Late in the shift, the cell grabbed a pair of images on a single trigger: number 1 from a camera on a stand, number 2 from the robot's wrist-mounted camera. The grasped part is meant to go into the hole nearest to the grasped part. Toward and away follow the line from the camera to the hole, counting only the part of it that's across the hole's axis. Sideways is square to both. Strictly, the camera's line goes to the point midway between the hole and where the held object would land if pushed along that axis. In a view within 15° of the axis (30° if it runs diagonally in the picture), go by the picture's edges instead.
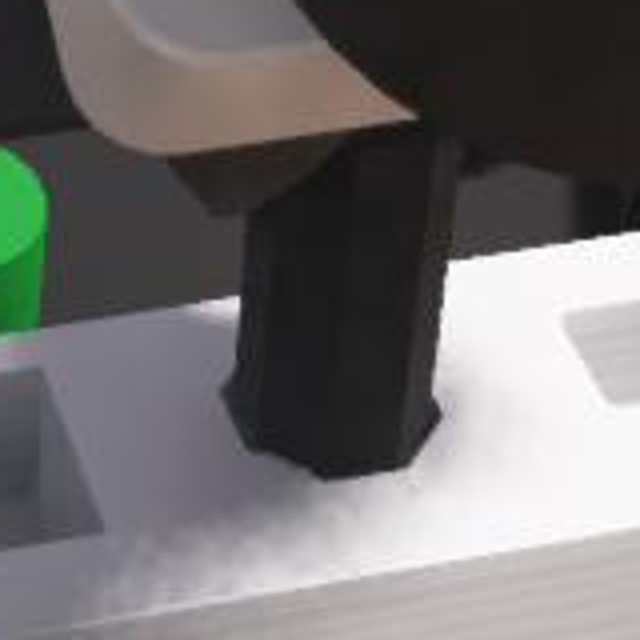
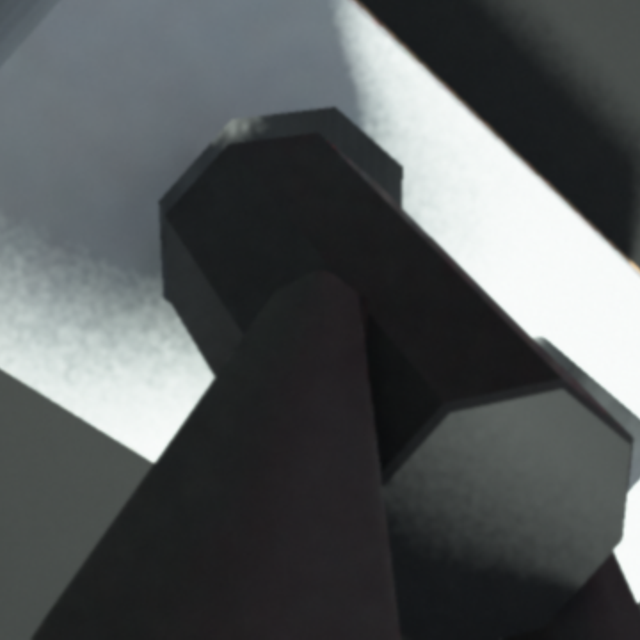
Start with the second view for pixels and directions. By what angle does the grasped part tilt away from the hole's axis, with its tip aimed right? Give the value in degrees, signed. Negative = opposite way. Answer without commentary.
0

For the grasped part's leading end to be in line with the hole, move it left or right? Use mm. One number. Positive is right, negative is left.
+1.5
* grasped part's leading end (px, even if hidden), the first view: (330, 410)
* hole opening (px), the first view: (330, 403)
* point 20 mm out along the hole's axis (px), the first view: (342, 288)
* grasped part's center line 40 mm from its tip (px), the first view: (353, 173)
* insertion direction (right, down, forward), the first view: [0.01, 0.82, 0.57]
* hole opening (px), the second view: (285, 231)
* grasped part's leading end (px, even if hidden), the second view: (273, 238)
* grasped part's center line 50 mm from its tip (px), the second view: (474, 494)
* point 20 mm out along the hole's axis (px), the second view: (352, 315)
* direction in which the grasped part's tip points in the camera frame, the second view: [-0.41, -0.39, 0.83]
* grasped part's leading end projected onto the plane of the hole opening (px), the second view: (272, 238)
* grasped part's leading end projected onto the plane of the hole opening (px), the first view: (329, 411)

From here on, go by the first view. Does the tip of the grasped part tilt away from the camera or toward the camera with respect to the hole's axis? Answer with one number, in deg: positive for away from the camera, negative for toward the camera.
0
